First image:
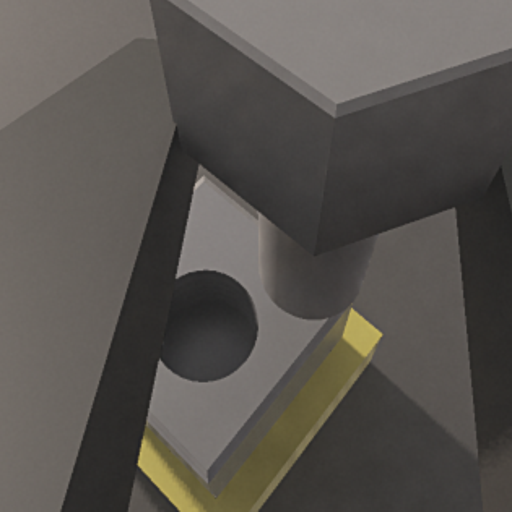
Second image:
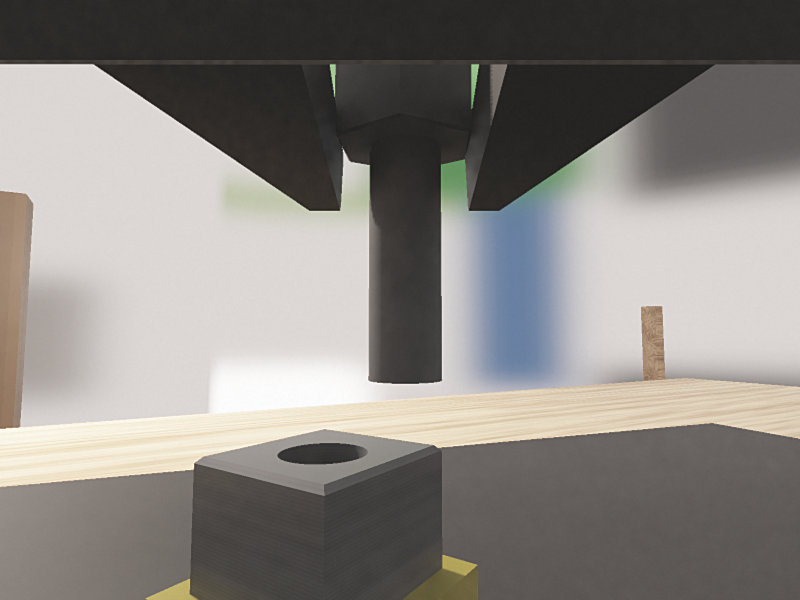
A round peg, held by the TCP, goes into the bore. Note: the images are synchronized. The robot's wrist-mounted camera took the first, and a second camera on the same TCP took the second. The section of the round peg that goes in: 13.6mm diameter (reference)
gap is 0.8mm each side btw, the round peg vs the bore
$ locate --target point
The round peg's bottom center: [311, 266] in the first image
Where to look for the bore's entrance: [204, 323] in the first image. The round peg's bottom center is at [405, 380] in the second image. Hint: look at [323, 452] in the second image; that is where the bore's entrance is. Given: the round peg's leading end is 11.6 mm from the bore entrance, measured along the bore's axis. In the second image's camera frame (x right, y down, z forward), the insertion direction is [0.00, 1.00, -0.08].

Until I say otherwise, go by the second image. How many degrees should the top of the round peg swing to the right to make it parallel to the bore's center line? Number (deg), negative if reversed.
0.0

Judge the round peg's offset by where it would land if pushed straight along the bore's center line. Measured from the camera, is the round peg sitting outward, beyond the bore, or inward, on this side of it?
Outward

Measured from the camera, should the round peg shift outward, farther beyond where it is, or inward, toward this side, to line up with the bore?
Inward

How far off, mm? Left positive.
-14.3 mm

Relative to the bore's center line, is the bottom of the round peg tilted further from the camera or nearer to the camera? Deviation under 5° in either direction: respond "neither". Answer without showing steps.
neither
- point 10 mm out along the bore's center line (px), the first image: [199, 303]
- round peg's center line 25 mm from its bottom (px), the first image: [322, 188]
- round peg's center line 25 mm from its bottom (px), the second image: [405, 245]
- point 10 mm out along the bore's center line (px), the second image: [324, 393]
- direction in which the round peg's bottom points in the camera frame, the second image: [0.00, 1.00, -0.08]
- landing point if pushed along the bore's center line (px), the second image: [405, 444]
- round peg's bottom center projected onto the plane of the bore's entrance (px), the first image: [307, 293]
